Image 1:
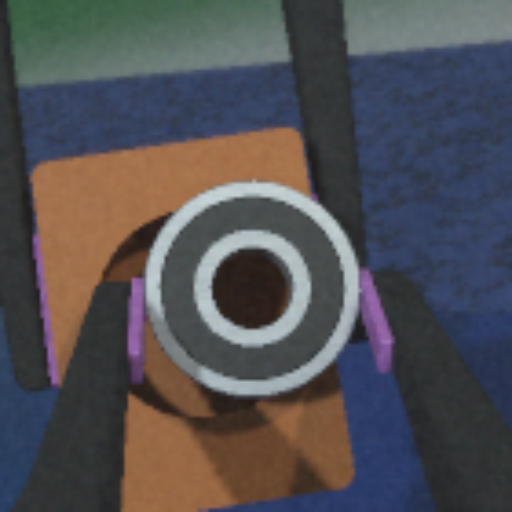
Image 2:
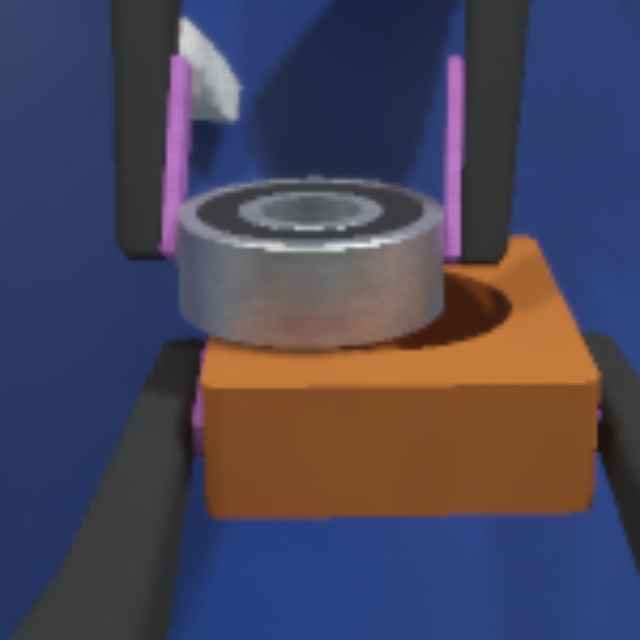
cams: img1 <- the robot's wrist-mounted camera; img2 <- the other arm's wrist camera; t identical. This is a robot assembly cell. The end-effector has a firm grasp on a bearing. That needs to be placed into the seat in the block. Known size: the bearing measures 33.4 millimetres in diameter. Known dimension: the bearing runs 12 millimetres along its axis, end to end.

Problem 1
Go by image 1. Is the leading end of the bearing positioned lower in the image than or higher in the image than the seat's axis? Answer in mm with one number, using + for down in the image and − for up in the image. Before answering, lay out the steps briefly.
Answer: Leading end at [249, 292], seat at [199, 313]
Gap along the axis ≈ 1.1 mm
Pushed straight in, it lands at [249, 293]
Its miss has a component of 19.9 px up in the image
Scale that way ≈ 6.15 px/mm
Offset = 19.9 / 6.15 = 3.2 mm
=> -3.2
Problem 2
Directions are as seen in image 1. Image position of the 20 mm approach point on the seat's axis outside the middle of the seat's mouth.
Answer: [199, 306]
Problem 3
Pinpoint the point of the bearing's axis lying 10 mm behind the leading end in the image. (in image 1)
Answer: [251, 288]
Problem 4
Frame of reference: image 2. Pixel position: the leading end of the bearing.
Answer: [312, 302]
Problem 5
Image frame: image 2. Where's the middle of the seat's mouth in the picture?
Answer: [378, 304]
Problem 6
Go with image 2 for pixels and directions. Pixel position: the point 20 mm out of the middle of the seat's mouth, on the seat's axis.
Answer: [378, 152]
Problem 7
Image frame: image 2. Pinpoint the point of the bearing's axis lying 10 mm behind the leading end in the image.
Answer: [311, 226]
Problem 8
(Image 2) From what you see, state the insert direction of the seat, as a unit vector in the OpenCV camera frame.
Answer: [0.00, 0.95, 0.31]
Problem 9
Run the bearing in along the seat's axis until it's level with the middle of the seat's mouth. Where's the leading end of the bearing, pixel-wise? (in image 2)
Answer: [312, 310]
